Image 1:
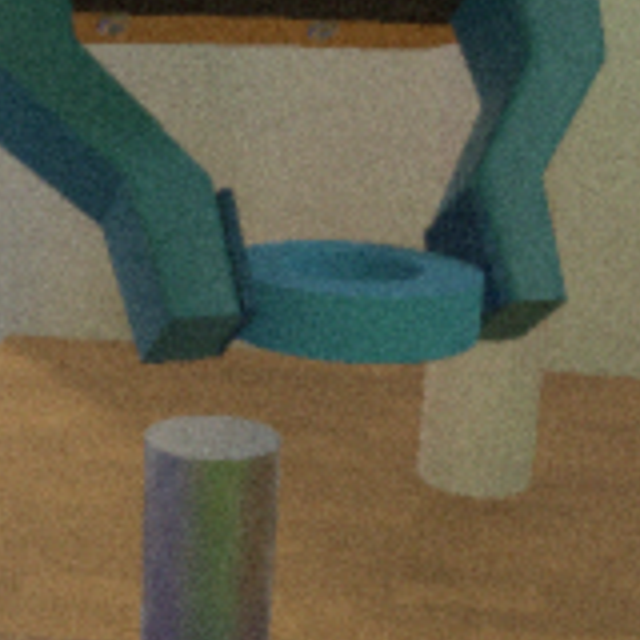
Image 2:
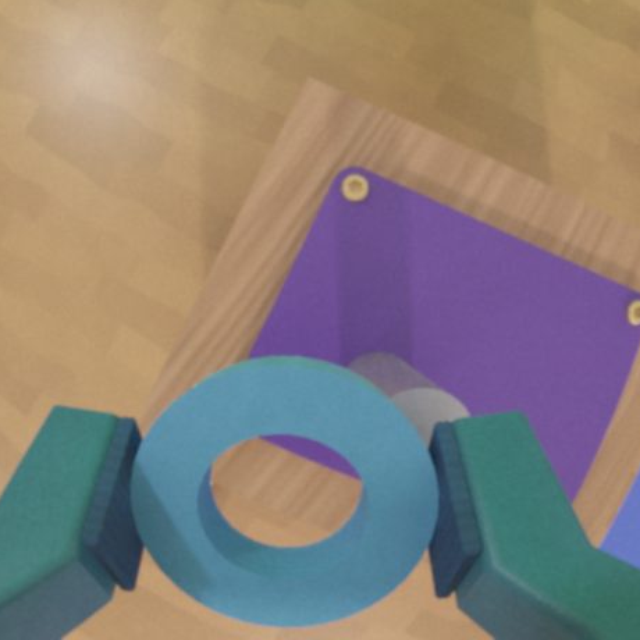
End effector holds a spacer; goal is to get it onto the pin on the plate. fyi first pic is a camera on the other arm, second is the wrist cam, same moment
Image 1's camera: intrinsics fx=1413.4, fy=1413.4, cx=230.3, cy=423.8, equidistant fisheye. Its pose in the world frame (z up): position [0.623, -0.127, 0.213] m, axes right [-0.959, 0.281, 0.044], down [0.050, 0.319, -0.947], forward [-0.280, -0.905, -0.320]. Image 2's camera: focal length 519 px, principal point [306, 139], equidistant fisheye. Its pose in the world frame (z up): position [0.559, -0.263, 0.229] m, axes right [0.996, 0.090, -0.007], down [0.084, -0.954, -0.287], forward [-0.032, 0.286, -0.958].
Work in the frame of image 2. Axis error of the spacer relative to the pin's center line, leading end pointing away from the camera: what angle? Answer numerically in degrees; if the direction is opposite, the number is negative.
0
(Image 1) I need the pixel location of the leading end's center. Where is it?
[349, 328]
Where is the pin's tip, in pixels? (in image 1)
[213, 436]
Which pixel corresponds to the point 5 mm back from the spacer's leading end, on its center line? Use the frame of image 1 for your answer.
[352, 290]
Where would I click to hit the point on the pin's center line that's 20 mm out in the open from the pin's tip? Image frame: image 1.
[220, 277]
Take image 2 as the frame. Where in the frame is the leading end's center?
[285, 484]
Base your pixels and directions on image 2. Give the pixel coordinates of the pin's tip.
[418, 443]
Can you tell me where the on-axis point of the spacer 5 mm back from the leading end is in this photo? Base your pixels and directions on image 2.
[283, 500]
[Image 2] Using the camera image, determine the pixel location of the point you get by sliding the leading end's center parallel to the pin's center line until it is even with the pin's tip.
[289, 454]
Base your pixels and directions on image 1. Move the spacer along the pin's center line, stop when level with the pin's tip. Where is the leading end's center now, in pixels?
[342, 422]
